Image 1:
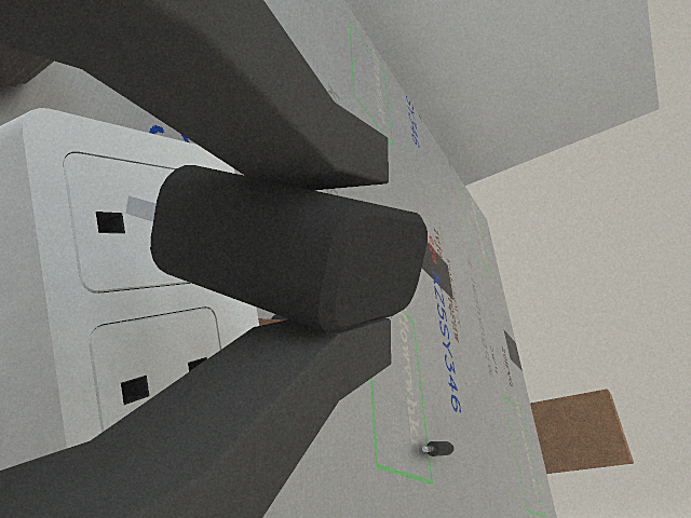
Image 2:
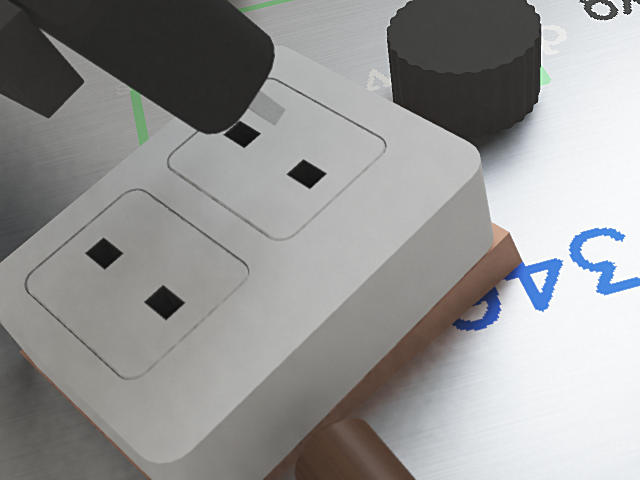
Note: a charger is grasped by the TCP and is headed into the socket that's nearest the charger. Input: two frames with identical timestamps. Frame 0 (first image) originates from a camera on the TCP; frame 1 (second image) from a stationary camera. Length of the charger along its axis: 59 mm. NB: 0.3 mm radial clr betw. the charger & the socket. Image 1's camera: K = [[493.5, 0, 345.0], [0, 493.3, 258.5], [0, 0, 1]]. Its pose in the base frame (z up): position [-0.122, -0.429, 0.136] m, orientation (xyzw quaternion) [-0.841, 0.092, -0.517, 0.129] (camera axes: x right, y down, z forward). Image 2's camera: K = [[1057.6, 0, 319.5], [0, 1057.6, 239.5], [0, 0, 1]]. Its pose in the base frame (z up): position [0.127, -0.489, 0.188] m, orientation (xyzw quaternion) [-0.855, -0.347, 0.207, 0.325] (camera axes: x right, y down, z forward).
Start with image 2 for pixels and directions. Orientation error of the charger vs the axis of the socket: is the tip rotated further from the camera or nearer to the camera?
Further
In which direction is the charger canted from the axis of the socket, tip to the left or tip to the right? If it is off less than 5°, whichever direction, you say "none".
Right
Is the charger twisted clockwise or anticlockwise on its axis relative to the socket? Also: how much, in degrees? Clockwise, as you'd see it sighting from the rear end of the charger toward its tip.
Clockwise, 1°
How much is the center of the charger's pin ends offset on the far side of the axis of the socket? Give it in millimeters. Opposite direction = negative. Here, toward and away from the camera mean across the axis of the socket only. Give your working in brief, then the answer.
Image 2: tip at [239, 93], socket at [273, 153]
Image 1: tip at [174, 208], socket at [146, 224]
Let g be the gap along the axis, d the offset away from image 2's camera, and s the offset to the right in image 2
s ≈ -2.0 mm
In image 2 it looks 14.7 mm out along the axis: 0.72 g + 0.69 d = 14.7
In image 1 it looks 7.5 mm out along the axis: 0.69 g - 0.54 d + 0.48 s = 7.5
Solving: g = 15.9 mm, d = 4.7 mm
Answer: +4.7
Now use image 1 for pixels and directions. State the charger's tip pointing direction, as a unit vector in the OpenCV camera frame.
[-0.86, -0.24, 0.45]
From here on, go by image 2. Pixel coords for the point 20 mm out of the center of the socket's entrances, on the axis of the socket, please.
[248, 89]
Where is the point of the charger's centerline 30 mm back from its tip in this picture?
[150, 28]
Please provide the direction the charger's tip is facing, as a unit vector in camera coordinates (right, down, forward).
[0.51, 0.31, 0.80]
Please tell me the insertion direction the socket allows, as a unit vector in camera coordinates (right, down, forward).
[0.23, 0.61, 0.76]
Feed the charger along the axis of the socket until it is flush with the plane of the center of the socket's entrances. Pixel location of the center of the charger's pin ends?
[260, 143]
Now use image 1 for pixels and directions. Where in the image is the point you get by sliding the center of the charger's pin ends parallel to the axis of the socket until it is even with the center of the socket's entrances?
[130, 222]
